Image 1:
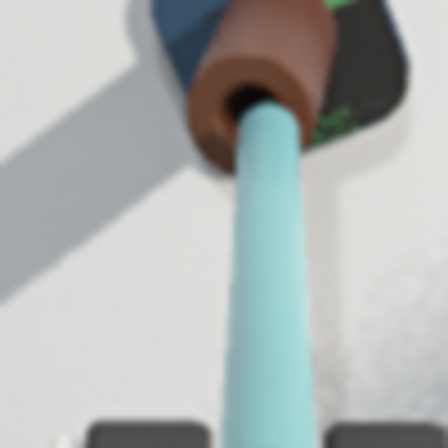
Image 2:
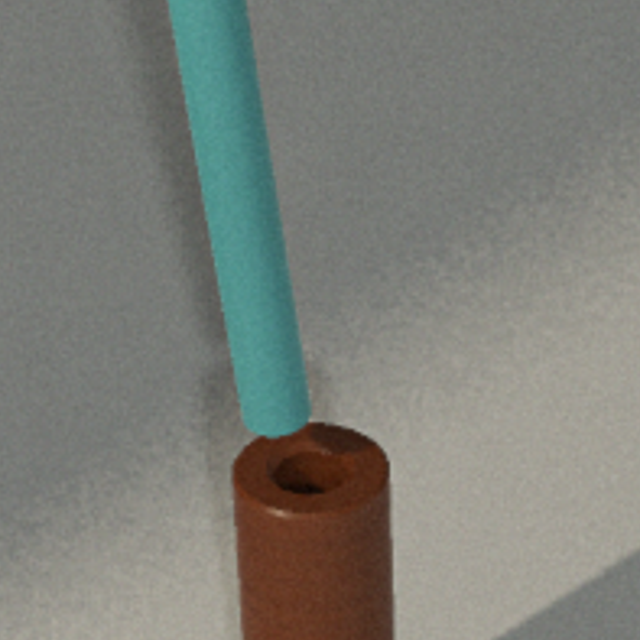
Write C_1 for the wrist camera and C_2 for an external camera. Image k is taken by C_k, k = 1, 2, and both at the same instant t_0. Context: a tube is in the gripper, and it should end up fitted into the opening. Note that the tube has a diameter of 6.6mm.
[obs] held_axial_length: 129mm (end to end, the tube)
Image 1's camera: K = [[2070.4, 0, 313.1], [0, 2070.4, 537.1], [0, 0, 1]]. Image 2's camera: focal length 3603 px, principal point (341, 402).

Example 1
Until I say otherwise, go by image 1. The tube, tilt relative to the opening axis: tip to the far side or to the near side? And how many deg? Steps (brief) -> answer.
If it were straight, the tube would be seen about 17° from end-on
It's seen about 12° from end-on
Its rear end leans 17 - 12 = 5° to the near side, so its tip points to the far side
Answer: Far side, 5 deg
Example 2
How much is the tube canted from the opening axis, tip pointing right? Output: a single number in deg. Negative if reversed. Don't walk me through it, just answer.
-3
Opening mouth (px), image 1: (249, 117)
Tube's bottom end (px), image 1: (268, 135)
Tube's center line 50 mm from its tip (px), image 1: (268, 250)
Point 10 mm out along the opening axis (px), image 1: (240, 142)
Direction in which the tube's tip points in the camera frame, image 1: [-0.02, -0.39, 0.92]
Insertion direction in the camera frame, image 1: [0.07, -0.46, 0.89]
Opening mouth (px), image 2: (310, 467)
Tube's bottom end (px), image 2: (277, 412)
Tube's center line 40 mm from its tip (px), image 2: (218, 66)
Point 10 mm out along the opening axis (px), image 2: (306, 381)
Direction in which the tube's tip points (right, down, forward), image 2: [0.12, 0.75, 0.65]
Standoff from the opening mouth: 6.6 mm
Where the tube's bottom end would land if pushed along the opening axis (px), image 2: (280, 468)
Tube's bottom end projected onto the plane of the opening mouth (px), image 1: (274, 118)
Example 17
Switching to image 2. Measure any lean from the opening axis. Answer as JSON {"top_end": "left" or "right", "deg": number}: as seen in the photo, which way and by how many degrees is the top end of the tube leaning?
{"top_end": "left", "deg": 5}
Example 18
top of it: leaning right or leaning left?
left
